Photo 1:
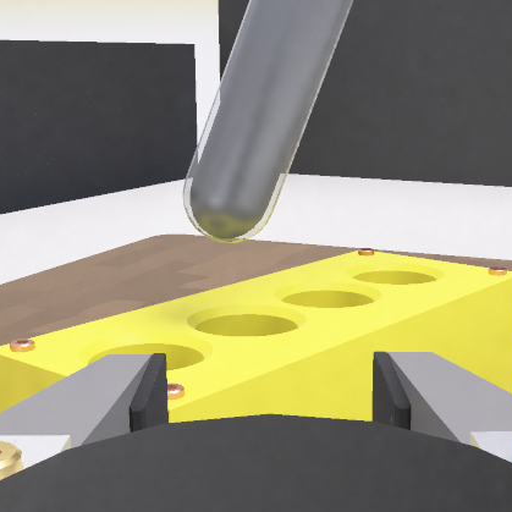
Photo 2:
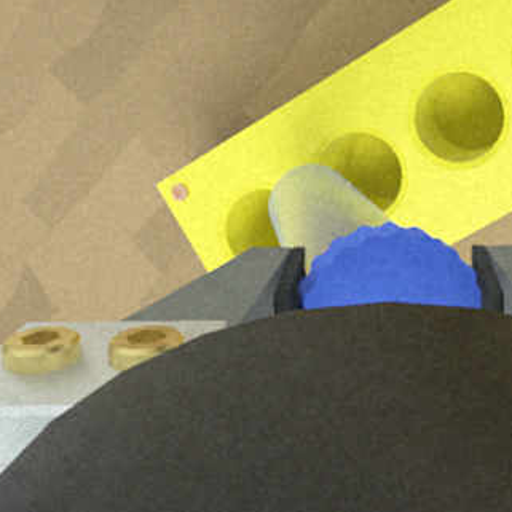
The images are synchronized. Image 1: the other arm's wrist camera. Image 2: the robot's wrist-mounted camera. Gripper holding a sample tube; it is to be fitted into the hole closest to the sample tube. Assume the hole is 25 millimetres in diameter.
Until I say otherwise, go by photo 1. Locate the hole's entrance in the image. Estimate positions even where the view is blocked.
(246, 319)
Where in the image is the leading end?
(213, 239)
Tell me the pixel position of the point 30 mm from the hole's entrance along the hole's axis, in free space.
(244, 195)
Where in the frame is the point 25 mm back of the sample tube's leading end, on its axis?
(251, 134)
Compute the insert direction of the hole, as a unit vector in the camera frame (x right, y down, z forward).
[0.01, 0.96, 0.28]
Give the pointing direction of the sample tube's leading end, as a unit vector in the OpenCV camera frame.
[-0.36, 0.92, 0.17]
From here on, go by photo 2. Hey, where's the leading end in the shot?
(307, 199)
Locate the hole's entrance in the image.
(357, 176)
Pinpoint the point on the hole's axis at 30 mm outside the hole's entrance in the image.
(332, 189)
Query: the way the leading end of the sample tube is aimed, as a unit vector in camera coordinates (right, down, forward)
[-0.21, -0.19, 0.96]
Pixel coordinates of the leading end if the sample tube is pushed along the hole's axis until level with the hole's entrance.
(327, 189)
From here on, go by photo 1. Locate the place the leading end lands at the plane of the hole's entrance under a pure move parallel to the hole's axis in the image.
(215, 327)
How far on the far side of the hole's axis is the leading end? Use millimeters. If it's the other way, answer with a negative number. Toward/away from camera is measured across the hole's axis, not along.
-6
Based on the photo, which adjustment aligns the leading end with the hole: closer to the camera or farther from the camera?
farther
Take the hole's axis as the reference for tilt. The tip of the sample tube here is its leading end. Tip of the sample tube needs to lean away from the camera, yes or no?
Yes
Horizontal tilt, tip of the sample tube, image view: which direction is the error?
Left
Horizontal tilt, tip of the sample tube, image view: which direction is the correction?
Right
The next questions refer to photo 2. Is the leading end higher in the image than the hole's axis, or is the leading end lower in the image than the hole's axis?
lower
